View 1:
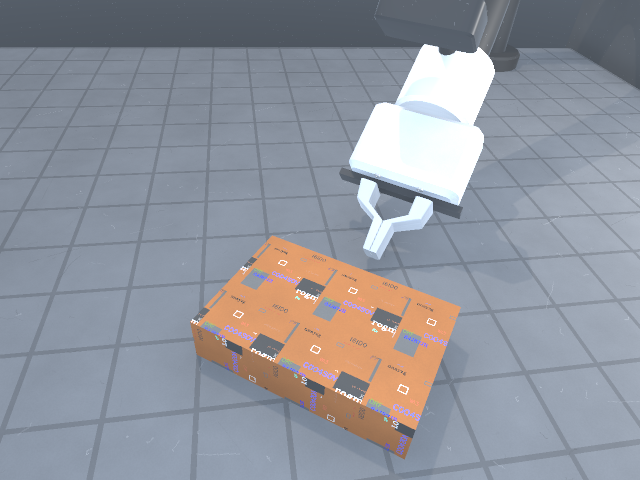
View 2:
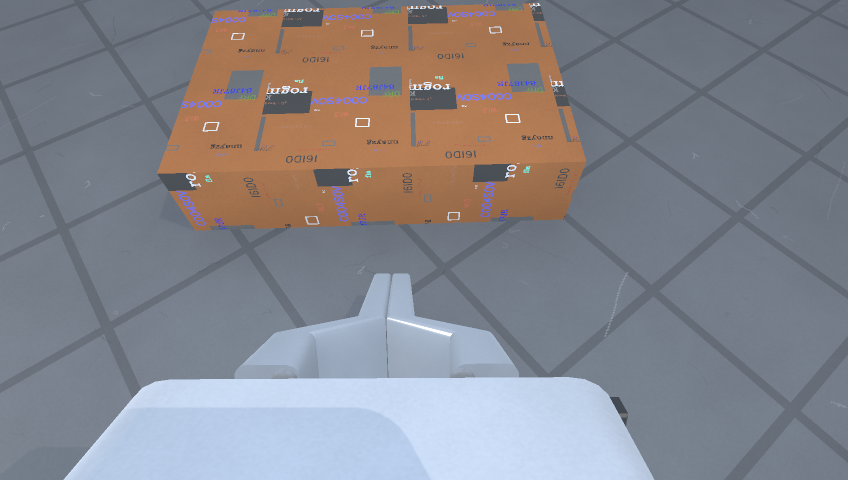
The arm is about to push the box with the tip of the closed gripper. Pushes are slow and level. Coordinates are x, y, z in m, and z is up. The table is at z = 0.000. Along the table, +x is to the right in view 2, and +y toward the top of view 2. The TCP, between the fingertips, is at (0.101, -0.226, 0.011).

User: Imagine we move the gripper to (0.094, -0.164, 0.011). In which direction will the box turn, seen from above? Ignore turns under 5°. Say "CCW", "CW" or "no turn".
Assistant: no turn
